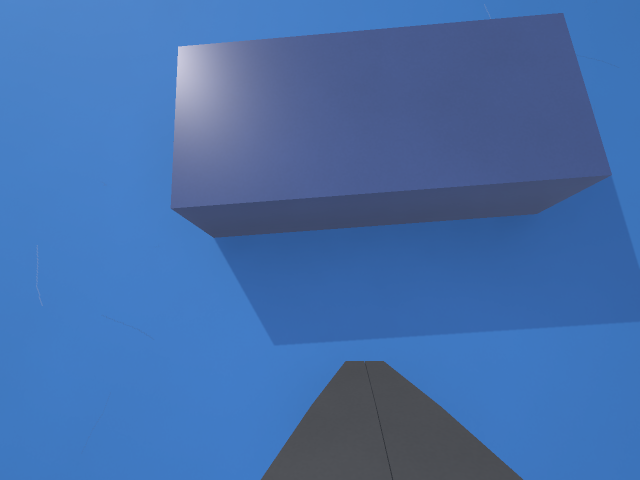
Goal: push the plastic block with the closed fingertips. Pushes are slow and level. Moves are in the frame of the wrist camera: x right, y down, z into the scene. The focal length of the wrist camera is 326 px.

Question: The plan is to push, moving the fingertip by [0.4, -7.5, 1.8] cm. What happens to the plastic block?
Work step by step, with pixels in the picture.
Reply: The push goes from [364, 366] to [368, 152].
In the picture, it goes mostly up.
The center of mass is at [370, 136]. Projected to the push's height, it's at [367, 150].
The push's line passes through the center of mass.
Pushing up, through the center of mass, slides it with almost no turn.
Answer: It slides along with almost no turn.
